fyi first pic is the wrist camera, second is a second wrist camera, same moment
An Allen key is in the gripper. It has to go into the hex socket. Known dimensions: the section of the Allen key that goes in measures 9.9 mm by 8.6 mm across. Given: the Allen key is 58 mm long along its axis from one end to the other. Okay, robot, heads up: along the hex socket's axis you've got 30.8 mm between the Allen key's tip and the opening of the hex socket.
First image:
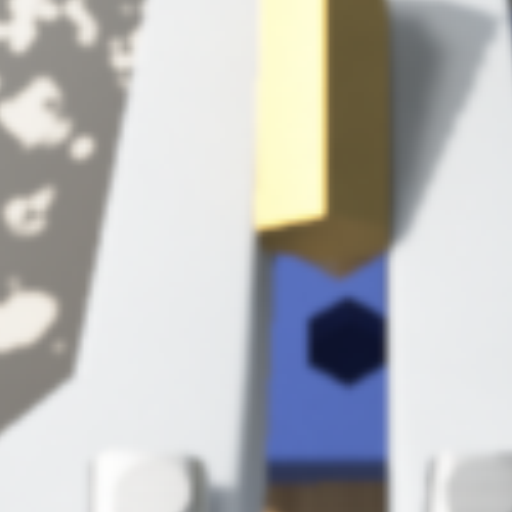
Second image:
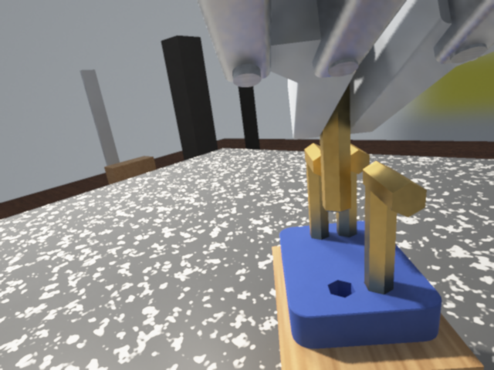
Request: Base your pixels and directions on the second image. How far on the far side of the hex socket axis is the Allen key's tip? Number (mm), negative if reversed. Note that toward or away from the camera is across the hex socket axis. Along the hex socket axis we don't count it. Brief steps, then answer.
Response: The second image: tip at (336, 208), hex socket at (341, 288)
The first image: tip at (339, 232), hex socket at (348, 341)
Let g be the gap along the axis, d the offset away from the second image's camera, and s the offset to the right in the second image
s ≈ -0.9 mm
In the second image it looks 26.3 mm out along the axis: 0.79 g + 0.62 d = 26.3
In the first image it looks 10.2 mm out along the axis: 0.22 g + 0.92 d - 0.32 s = 10.2
Solving: g = 30.6 mm, d = 3.5 mm
Answer: 3.5

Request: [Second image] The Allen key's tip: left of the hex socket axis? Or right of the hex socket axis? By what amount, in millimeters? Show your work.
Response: Tip at (336, 208), hex socket at (341, 288)
Gap along the axis ≈ 30.8 mm
Pushed straight in, it lands at (338, 282)
Its miss has a component of 2.5 px left
Scale that way ≈ 2.79 px/mm
Offset = 2.5 / 2.79 = 0.9 mm
Answer: left, 0.9 mm

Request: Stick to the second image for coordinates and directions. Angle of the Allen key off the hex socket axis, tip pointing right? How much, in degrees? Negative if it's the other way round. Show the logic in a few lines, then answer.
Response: Tip at (336, 208)
30 mm back along its center line: (334, 120)
If it were straight, that would be at (334, 120)
The difference has a component of 0.3 px left
At about 3.3 px/mm, that's 0.3 / 3.3 = 0.1 mm
Its back end leans asin(0.1 / 30) = 0° that way
Answer: 0

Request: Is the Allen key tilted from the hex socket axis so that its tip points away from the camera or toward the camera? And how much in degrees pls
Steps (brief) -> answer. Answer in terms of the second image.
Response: If it were straight, the Allen key would be seen about 66° from end-on
It's seen about 69° from end-on
Its back end leans 69 - 66 = 3° away from the camera, so its tip points toward the camera
Answer: toward, 3°
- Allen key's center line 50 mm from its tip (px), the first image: (326, 4)
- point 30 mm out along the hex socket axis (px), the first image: (340, 270)
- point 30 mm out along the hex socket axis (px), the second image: (339, 214)
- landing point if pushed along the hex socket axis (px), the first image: (347, 309)

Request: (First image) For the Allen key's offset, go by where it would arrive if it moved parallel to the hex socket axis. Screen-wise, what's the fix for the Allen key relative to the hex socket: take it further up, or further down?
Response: Take it further down on the screen.

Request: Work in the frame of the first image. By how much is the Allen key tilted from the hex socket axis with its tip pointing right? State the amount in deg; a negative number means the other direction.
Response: -1
